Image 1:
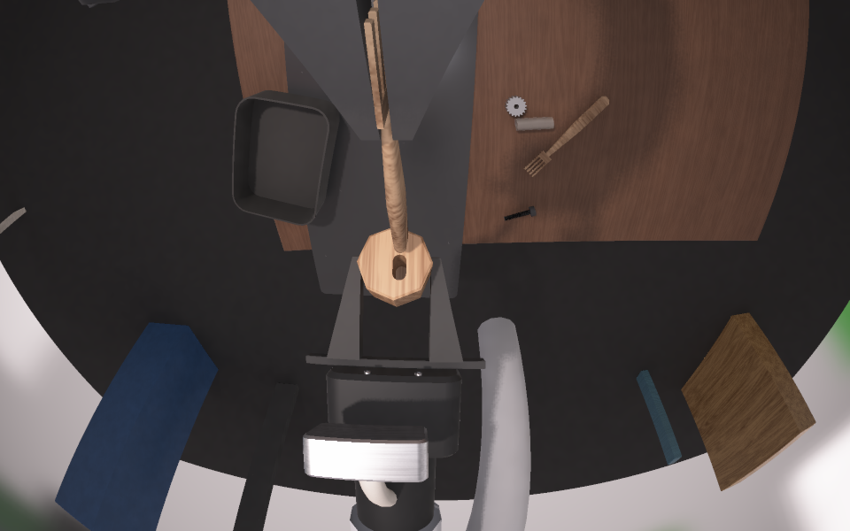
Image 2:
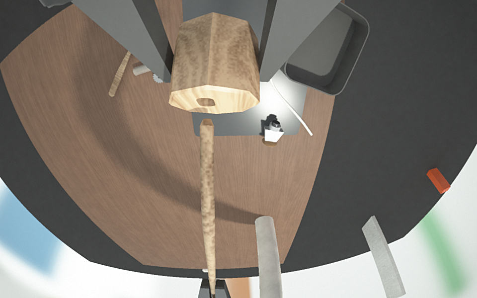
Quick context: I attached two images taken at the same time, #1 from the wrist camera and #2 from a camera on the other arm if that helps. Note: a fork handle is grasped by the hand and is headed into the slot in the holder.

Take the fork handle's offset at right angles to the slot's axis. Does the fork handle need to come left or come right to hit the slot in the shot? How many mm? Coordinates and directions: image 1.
Left, 1.4 mm

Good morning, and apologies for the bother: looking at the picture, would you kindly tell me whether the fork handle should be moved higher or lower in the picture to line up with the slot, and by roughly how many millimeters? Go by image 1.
Lower, by 14.0 mm

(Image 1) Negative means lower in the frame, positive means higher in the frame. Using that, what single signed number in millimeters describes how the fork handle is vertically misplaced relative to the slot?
+14.0 mm

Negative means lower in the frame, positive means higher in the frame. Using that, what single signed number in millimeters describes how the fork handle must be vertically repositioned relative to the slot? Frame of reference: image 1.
-14.0 mm

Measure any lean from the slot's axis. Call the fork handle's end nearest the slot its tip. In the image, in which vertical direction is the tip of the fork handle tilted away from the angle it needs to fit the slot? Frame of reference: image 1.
Down

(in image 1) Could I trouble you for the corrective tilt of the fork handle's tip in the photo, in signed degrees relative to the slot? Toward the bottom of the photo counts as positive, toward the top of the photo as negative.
-4°

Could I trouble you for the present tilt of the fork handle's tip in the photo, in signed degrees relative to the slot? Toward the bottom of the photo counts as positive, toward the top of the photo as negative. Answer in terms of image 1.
+4°

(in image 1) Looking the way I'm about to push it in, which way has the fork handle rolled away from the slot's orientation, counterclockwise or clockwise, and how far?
Clockwise, 6°.

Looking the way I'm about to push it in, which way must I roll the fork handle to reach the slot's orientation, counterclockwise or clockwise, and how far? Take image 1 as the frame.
Counterclockwise, 6°.

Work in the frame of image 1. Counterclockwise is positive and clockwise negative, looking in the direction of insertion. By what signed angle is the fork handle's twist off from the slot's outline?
-6°

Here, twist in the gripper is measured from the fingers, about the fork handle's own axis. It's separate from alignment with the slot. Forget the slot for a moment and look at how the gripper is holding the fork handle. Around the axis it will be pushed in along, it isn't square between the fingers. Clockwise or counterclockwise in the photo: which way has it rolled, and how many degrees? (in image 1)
clockwise, 6 degrees
